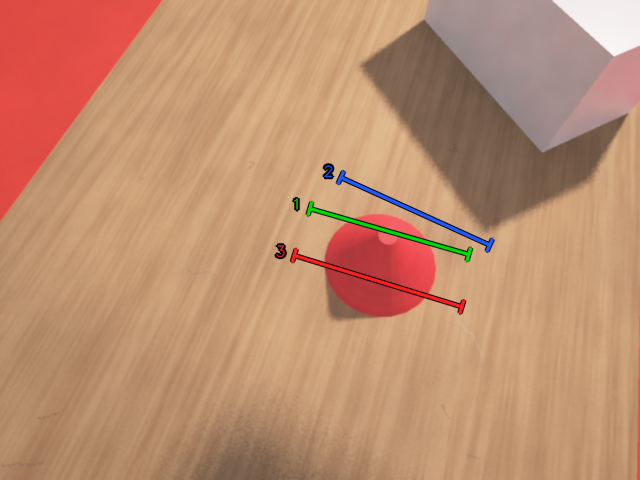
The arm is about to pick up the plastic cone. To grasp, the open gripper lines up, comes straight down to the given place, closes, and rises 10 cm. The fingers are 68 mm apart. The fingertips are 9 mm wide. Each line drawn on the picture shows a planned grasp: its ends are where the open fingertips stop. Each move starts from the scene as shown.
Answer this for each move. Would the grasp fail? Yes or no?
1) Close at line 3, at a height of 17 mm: Yes
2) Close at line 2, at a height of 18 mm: Yes
